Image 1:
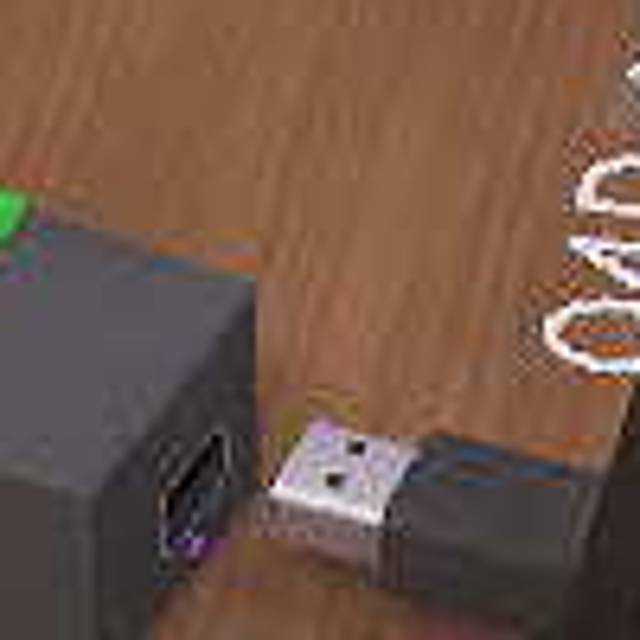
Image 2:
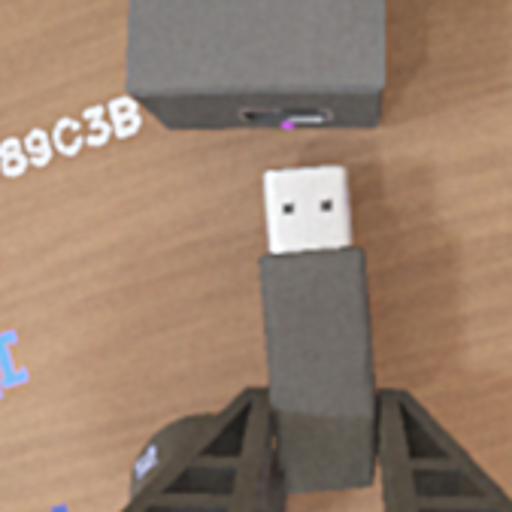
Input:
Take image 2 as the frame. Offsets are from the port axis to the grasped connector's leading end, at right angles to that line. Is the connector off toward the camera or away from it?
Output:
toward
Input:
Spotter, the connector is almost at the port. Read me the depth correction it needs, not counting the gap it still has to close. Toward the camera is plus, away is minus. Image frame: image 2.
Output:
-3 mm
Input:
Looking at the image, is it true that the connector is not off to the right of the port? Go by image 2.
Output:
No
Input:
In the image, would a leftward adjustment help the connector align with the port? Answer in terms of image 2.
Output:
Yes
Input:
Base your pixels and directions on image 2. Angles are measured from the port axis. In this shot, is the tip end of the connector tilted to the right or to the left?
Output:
It's tilted to the left.
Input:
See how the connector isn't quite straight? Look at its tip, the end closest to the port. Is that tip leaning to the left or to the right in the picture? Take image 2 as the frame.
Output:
Left
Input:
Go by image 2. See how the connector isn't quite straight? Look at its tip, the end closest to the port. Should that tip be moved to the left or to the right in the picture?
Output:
Right
